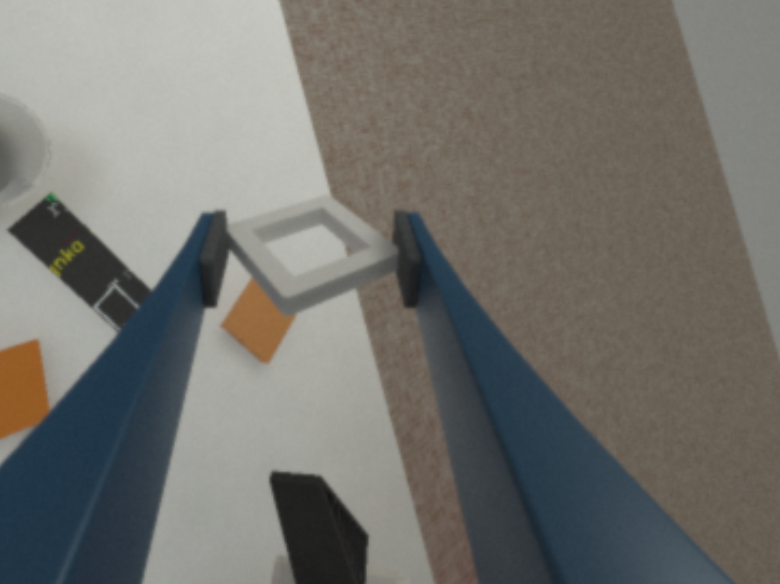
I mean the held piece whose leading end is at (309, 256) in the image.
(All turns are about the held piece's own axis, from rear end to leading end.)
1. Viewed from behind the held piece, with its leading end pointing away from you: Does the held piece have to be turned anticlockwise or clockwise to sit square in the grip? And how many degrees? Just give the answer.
32.0° clockwise
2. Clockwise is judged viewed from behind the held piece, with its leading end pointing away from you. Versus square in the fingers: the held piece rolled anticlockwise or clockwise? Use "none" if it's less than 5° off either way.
anticlockwise
